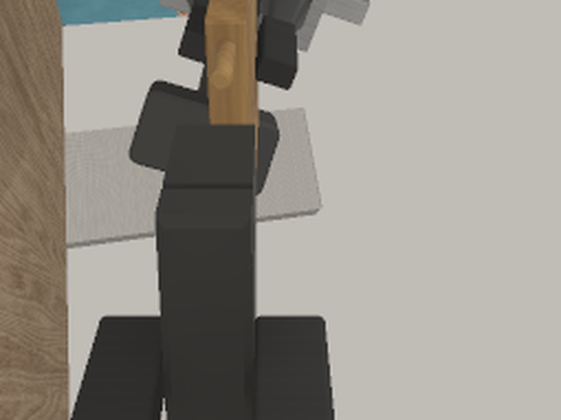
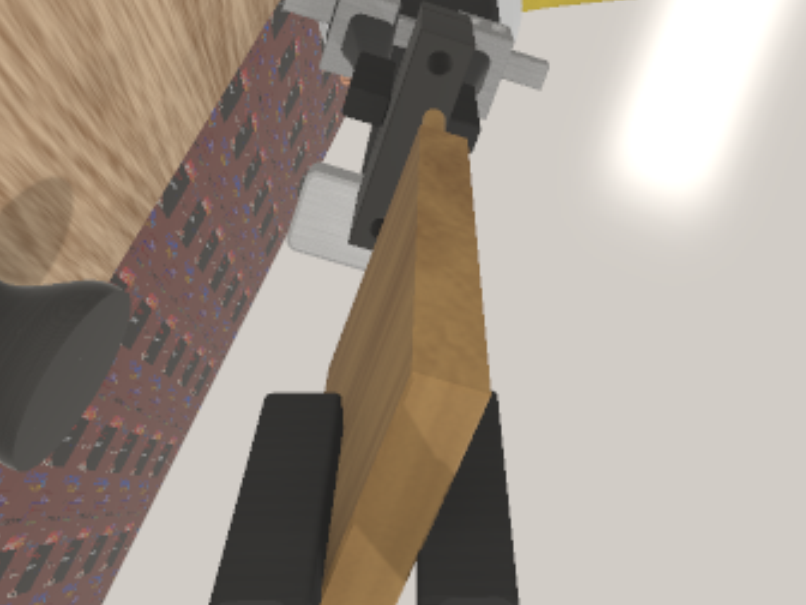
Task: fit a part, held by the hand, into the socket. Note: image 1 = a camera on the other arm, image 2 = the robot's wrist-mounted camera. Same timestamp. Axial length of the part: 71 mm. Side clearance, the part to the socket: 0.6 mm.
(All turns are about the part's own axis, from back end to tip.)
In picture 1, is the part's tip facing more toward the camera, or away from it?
Toward
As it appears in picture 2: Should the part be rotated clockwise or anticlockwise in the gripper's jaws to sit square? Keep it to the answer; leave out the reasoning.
Anticlockwise
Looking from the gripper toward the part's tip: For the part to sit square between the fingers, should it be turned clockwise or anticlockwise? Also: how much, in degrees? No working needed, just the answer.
Anticlockwise, 20°
